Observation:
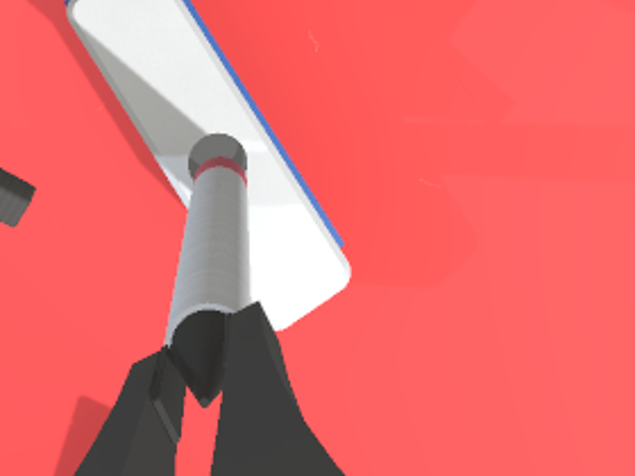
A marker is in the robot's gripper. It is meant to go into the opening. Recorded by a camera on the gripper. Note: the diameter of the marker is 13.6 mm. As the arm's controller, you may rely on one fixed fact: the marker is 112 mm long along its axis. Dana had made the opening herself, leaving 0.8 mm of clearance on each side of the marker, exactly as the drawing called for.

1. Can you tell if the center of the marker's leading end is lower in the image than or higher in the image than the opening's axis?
Lower
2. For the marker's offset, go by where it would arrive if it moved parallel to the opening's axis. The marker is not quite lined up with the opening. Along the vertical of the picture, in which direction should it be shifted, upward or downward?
Upward
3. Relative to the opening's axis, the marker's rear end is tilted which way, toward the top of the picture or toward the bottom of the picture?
Down
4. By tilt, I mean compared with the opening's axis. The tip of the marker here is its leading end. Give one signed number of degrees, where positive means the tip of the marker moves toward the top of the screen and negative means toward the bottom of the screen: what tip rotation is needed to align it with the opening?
-4
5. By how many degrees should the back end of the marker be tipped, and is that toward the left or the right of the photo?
4°, toward the right.
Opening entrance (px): (217, 163)
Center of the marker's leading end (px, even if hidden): (220, 182)
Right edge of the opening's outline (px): (247, 162)
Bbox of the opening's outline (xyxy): [188, 133, 247, 193]
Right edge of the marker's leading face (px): (243, 182)
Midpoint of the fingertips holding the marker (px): (205, 348)
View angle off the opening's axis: 10 degrees
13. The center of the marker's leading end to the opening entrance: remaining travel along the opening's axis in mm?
Can't tell exactly from nearly end-on: about 0 to 15 mm. A side view would help.
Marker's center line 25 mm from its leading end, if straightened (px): (225, 203)
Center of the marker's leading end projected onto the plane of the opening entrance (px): (220, 180)
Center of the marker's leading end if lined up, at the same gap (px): (218, 164)
